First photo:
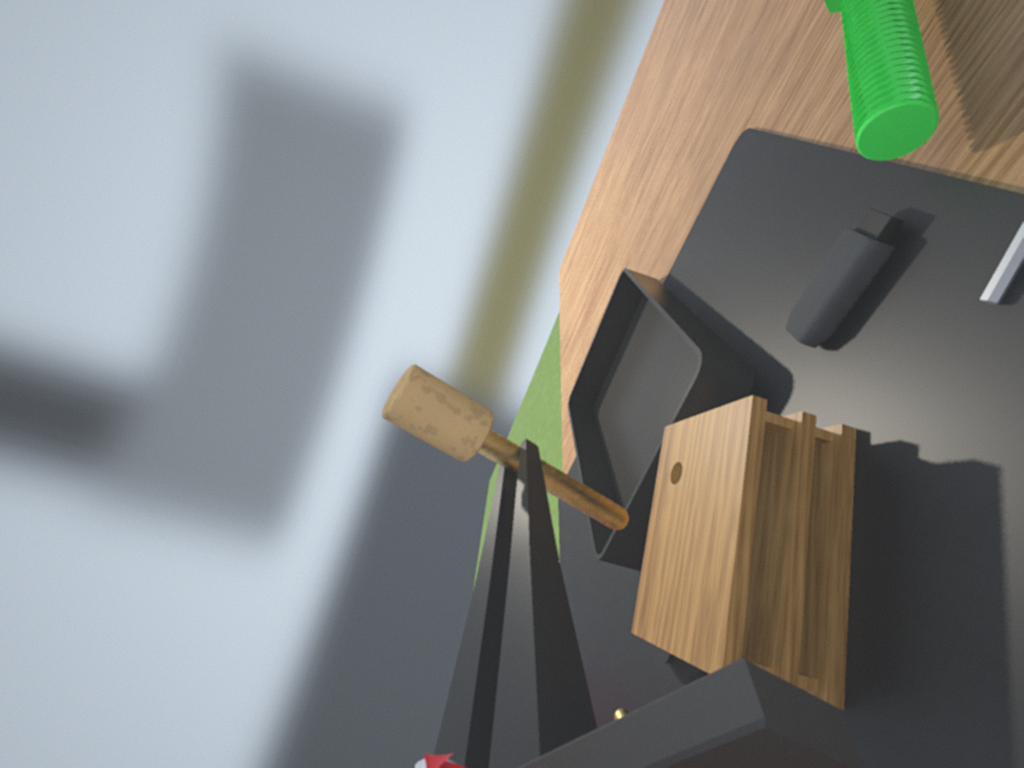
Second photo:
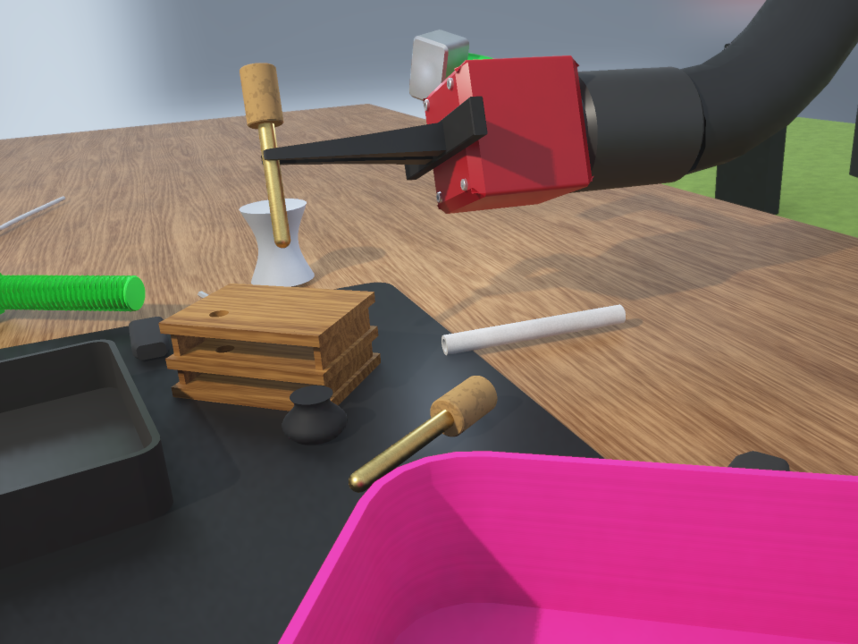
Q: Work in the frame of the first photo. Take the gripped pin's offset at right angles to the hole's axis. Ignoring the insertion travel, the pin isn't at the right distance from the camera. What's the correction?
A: Move it farther from the camera.

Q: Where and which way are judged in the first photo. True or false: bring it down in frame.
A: False

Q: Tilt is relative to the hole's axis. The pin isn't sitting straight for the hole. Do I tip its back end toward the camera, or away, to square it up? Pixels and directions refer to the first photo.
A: Away

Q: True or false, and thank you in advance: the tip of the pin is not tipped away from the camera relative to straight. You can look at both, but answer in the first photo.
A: False

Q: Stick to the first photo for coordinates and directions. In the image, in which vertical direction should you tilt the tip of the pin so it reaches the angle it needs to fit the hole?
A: Up
